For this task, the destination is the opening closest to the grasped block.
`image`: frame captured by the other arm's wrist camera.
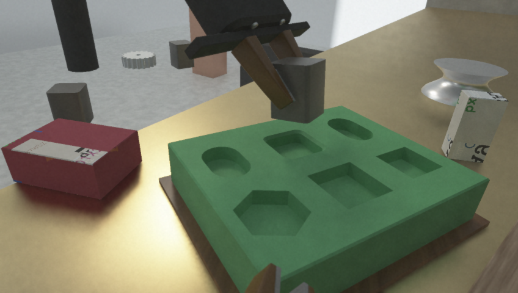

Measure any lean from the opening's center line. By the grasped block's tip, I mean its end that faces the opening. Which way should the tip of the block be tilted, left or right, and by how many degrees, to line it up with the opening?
Left, 5 degrees
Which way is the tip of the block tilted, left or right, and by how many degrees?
Right, 5 degrees
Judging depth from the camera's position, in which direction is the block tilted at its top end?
Away from the camera's position
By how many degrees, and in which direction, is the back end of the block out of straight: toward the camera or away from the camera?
5°, away from the camera
